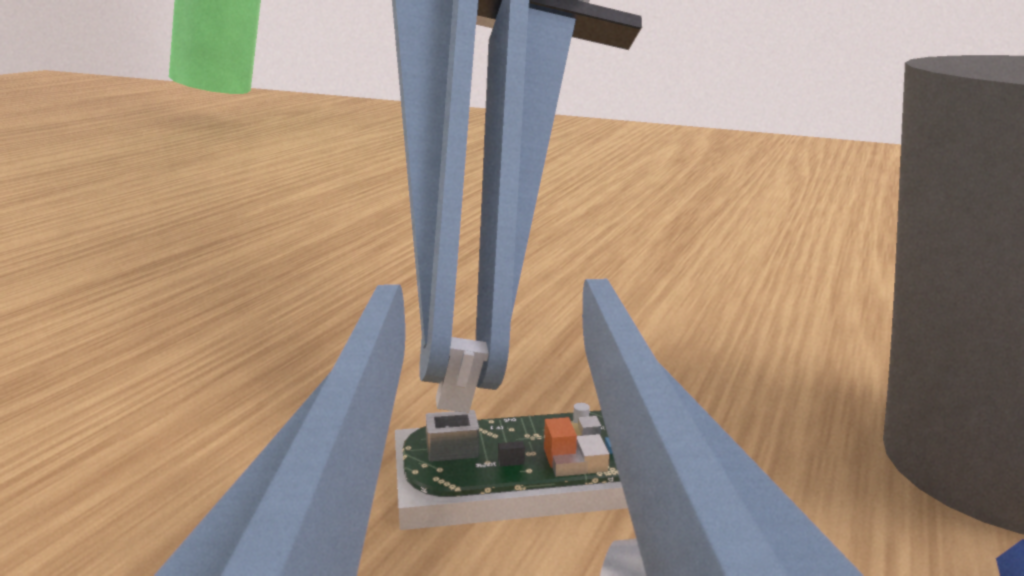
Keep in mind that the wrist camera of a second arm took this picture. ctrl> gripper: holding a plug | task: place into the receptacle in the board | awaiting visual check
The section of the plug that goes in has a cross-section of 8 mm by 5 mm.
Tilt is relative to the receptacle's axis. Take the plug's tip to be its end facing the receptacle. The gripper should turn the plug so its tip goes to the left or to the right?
So the tip goes to the right.

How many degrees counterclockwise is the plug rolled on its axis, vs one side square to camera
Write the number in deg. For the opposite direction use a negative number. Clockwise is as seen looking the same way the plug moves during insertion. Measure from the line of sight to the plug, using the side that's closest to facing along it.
13

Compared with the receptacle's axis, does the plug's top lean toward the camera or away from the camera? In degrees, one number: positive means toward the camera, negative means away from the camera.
4

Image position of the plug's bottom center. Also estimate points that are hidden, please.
(452,405)

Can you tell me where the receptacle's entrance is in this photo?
(451,421)

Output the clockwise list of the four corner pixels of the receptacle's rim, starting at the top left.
(433,416), (467,414), (470,425), (435,428)

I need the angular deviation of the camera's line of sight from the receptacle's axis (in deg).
59 degrees

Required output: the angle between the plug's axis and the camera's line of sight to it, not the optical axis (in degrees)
57 degrees

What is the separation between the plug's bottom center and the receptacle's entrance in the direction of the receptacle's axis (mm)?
4.4 mm

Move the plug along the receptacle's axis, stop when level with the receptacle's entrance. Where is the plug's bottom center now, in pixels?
(452,421)

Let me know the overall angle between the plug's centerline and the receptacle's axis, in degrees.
14 degrees
